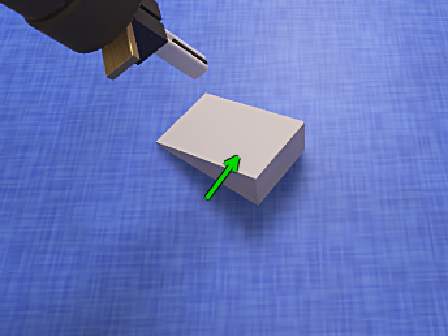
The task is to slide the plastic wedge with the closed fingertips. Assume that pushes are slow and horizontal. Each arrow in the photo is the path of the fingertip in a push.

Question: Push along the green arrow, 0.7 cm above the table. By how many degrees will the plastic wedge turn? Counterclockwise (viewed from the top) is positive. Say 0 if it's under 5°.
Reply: 0
